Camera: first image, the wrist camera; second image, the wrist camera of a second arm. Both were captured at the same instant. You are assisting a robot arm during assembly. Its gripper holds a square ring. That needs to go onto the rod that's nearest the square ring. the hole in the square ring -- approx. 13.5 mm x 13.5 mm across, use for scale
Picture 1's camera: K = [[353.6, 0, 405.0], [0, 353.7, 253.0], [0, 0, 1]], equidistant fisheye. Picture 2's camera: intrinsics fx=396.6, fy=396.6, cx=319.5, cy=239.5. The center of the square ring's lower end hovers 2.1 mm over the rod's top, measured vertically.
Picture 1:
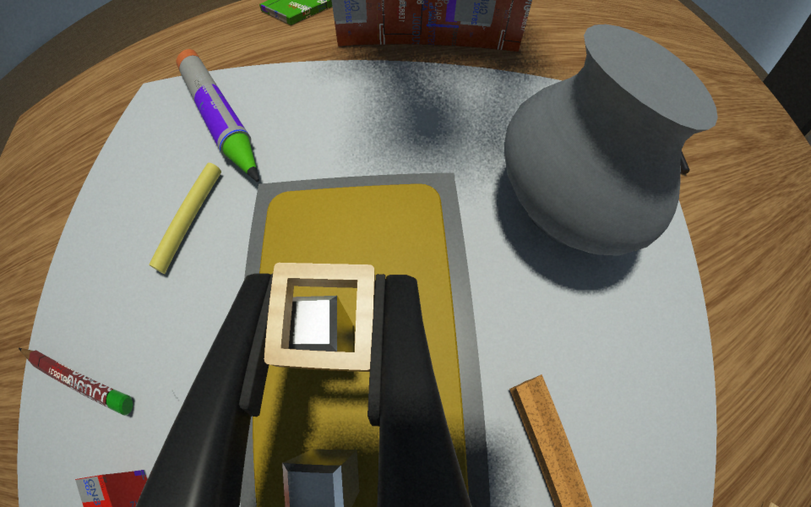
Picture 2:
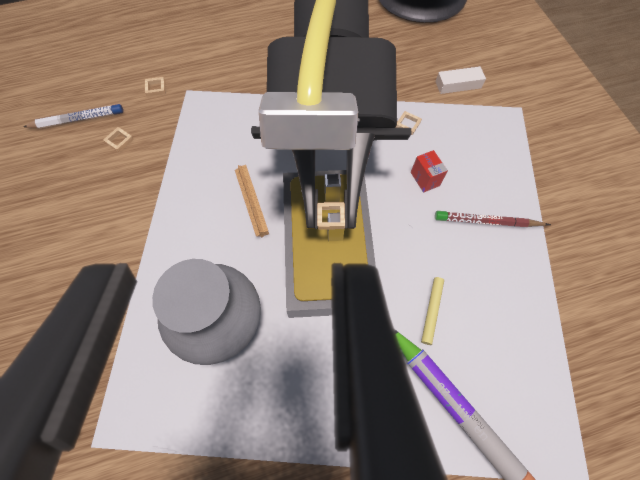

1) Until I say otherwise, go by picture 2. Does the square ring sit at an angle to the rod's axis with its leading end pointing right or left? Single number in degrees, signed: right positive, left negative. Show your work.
Leading end at (331, 217)
10 mm back along its center line: (331, 210)
If it were straight, that would be at (331, 211)
The difference has a component of 0.5 px left
At about 1.4 px/mm, that's 0.5 / 1.4 = 0.4 mm
Its back end leans asin(0.4 / 10) = 2° that way, so its leading end points right
Final answer: 2

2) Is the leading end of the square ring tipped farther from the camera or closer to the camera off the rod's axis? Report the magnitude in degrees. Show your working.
If it were straight, the square ring would be seen about 27° from end-on
It's seen about 29° from end-on
Its back end leans 29 - 27 = 2° farther from the camera, so its leading end points closer to the camera
Final answer: 2 degrees closer

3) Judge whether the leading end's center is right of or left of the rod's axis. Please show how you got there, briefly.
Leading end at (331, 217), rod at (336, 218)
Gap along the axis ≈ 2.1 mm
Pushed straight on, it lands at (331, 218)
Its miss has a component of 5.2 px left
Scale that way ≈ 1.35 px/mm
Offset = 5.2 / 1.35 = 3.9 mm
Final answer: left
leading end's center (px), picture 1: (324, 320)
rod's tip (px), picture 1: (307, 321)
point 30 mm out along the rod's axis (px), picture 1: (250, 264)
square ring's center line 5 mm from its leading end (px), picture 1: (319, 314)
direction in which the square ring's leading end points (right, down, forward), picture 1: [-0.05, 0.39, 0.92]
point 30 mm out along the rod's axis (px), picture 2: (338, 198)
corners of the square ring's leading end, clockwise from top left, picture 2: (317, 206), (344, 205), (344, 229), (317, 229)
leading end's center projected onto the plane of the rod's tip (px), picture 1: (326, 322)
